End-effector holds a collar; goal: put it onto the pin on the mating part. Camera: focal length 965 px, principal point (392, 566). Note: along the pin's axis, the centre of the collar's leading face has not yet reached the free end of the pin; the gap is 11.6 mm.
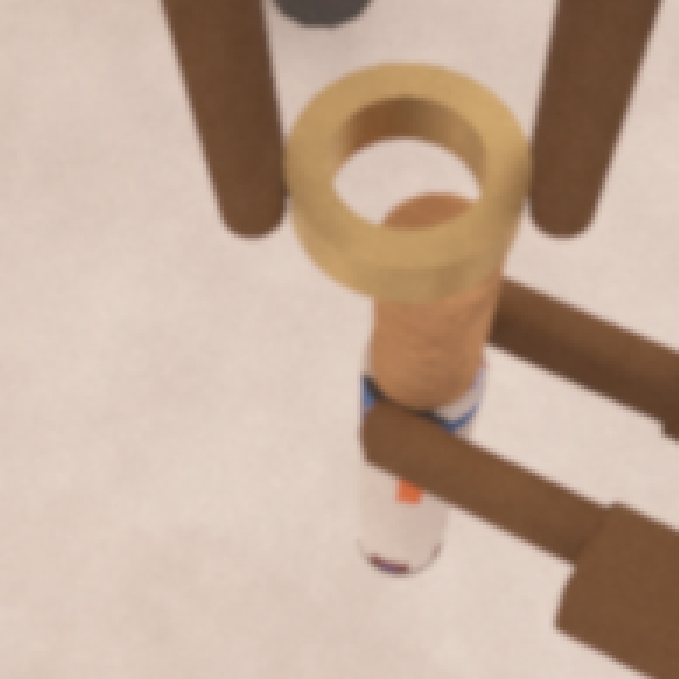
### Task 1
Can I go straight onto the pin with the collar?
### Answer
No. Move the collar 6.3 mm right and 2.3 mm farther from the camera. Then slide it straight on.
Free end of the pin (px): (442, 241)
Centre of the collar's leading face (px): (406, 202)
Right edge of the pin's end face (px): (497, 247)
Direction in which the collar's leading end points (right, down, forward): [-0.03, 0.29, 0.96]
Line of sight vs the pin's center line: 35 degrees
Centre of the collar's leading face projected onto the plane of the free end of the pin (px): (402, 249)
